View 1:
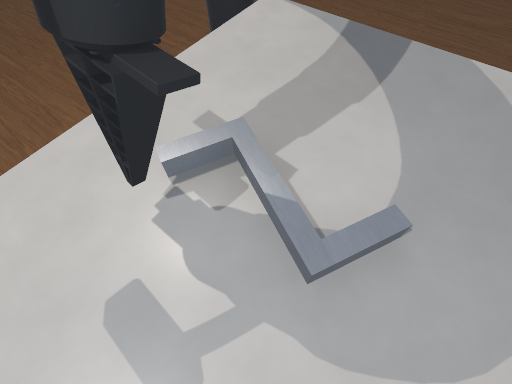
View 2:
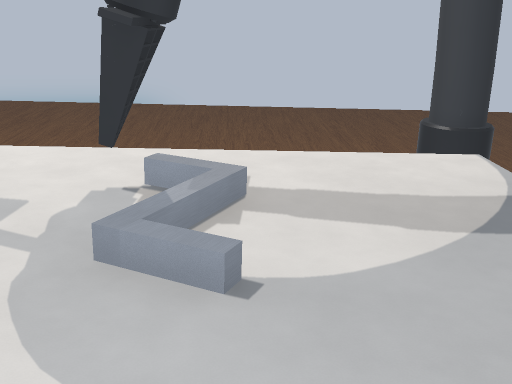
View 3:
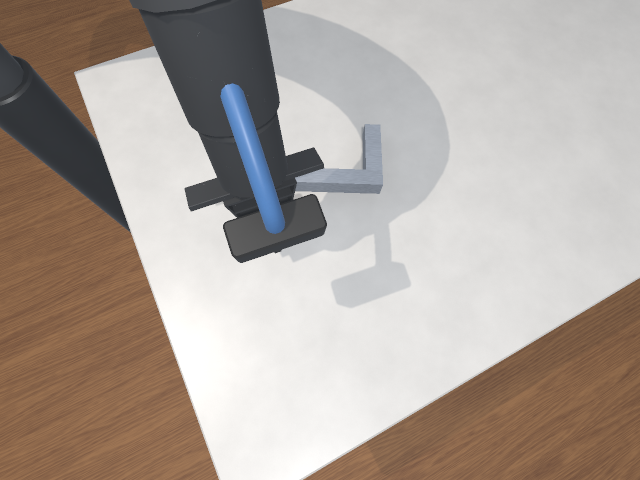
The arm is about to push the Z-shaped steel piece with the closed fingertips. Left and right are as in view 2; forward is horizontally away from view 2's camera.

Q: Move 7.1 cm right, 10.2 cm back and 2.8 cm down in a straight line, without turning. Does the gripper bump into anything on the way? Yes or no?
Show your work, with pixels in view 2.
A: Path of the gripper's tip: (106, 145) to (175, 222)
Height above the table: 3.6 cm to 0.8 cm
After 9.4 cm, a finger hits the Z-shaped steel piece at (165, 191).
Answer: Yes
